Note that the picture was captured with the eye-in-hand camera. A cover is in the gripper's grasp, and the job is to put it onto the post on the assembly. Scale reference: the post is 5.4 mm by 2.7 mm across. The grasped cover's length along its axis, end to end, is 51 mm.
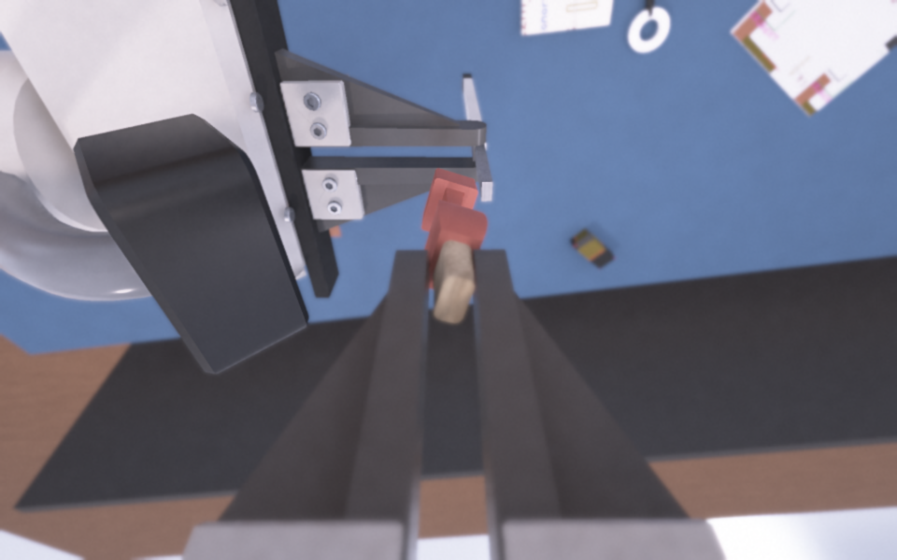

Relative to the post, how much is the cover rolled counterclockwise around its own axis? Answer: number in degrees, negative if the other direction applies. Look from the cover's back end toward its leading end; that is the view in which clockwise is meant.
-18

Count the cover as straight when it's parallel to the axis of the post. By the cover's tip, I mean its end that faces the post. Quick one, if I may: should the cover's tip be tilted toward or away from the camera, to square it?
Toward

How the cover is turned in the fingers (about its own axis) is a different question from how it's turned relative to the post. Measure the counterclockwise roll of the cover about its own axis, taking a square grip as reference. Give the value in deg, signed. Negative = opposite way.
-18

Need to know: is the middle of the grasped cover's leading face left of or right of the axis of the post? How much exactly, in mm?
left, 9.8 mm

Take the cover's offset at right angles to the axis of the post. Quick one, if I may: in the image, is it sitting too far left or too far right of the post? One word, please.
left

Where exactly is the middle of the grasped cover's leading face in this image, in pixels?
(448, 197)

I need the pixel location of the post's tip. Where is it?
(487, 191)

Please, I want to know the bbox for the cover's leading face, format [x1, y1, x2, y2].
[422, 167, 475, 225]

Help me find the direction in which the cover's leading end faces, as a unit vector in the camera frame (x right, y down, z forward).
[-0.01, -0.46, 0.89]

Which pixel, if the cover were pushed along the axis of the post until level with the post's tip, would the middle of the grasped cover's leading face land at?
(448, 194)
